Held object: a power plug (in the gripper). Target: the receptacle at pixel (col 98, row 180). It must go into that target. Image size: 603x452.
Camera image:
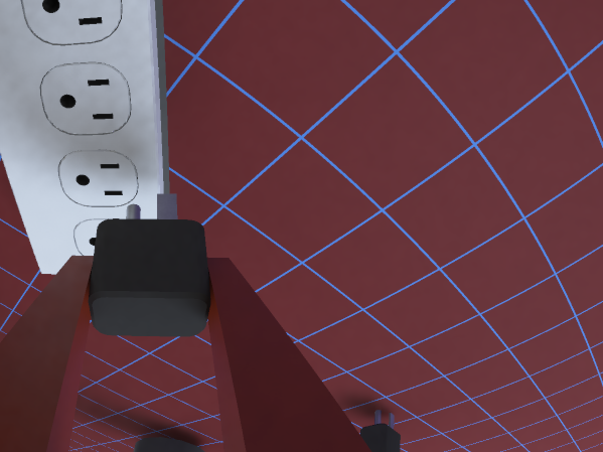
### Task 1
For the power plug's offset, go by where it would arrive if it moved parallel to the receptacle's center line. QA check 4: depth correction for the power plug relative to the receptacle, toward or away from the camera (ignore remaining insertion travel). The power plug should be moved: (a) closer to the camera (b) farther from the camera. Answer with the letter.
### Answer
b
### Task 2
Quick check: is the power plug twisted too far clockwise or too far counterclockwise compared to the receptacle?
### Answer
clockwise
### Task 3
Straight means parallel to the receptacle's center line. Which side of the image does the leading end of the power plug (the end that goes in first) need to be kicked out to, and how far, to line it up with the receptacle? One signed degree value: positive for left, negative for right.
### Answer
-3°
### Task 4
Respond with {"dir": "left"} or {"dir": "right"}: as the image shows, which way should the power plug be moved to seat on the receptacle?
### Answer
{"dir": "left"}
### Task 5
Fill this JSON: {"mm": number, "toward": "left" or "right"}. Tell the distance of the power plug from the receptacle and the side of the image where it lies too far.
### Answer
{"mm": 20, "toward": "right"}
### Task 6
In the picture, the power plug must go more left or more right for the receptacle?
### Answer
More left
